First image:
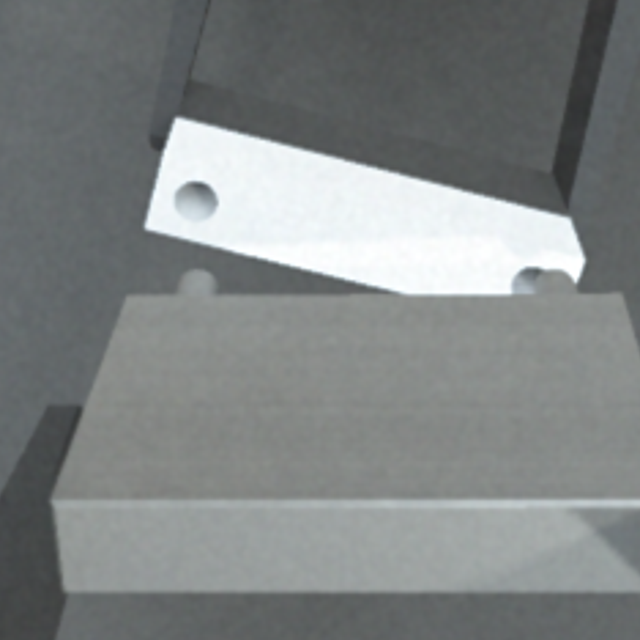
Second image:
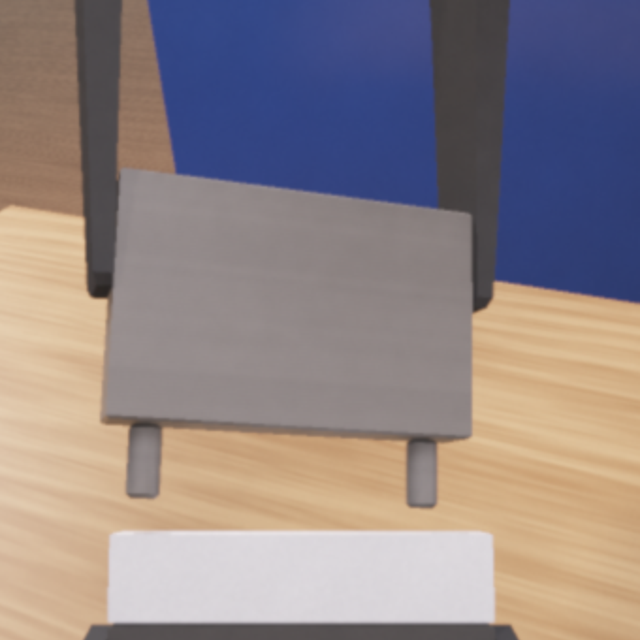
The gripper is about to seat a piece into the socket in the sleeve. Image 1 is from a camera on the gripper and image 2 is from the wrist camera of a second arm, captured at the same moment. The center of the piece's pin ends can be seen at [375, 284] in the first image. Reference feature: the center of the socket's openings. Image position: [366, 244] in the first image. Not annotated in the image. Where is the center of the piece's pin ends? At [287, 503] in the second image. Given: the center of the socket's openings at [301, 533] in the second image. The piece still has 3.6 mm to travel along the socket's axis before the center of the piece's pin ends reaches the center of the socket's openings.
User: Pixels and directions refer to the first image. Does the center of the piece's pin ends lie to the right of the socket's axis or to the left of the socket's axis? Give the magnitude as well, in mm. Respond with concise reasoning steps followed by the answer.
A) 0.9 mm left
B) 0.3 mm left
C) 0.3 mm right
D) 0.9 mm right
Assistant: Leading end at [375, 284], socket at [366, 244]
Gap along the axis ≈ 3.6 mm
Pushed straight in, it lands at [375, 268]
Its miss has a component of 8.3 px right
Scale that way ≈ 9.39 px/mm
Offset = 8.3 / 9.39 = 0.9 mm
So: D
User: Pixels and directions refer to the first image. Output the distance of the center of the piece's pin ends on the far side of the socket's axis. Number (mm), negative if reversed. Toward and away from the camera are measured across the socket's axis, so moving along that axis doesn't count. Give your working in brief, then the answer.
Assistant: The first image: leading end at [375, 284], socket at [366, 244]
The second image: leading end at [287, 503], socket at [301, 533]
Let g be the gap along the axis, d the offset away from the first image's camera, and s the offset to the right in the first image
s ≈ 0.9 mm
In the first image it looks 4.1 mm out along the axis: 0.44 g + 0.9 d - 0.01 s = 4.1
In the second image it looks 3.7 mm out along the axis: 1.0 g + 0.04 d - 0.01 s = 3.7
Solving: g = 3.6 mm, d = 2.8 mm
So: 2.8
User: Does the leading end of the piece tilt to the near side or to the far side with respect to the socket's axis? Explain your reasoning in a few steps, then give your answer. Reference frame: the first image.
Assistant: Leading end at [375, 284]
30 mm back along its center line: [369, 464]
If it were straight, that would be at [382, 454]
The difference has a component of 9.1 px to the far side
At about 10.38 px/mm, that's 9.1 / 10.38 = 0.9 mm
Its back end leans asin(0.9 / 30) = 2° that way, so its leading end points to the near side
So: near side
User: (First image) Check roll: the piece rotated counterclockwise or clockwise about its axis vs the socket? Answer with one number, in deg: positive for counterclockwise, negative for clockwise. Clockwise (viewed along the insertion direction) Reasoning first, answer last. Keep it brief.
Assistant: Across its leading end, its midline runs from [179, 285] to [574, 282]
Matched to the socket, that would run from [183, 233] to [563, 333]
So it's rolled about 17° counterclockwise
So: 17
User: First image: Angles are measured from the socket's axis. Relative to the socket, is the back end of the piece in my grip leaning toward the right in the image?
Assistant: No
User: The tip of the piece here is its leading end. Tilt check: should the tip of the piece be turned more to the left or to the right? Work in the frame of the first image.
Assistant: left
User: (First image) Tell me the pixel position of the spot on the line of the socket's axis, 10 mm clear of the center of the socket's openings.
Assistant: [367, 289]
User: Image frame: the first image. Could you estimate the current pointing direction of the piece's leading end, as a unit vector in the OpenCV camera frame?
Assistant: [0.02, -0.33, 0.94]
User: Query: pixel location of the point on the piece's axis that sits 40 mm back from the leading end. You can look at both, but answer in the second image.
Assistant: [296, 204]
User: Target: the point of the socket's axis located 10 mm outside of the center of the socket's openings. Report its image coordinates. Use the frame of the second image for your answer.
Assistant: [301, 452]
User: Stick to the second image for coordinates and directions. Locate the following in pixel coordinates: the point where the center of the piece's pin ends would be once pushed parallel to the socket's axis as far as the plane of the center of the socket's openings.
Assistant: [287, 532]
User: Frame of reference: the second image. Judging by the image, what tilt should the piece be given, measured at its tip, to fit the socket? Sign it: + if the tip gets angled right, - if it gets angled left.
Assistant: 2°
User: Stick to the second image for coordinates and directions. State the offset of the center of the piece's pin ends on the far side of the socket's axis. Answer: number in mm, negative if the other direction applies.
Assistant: 2.4
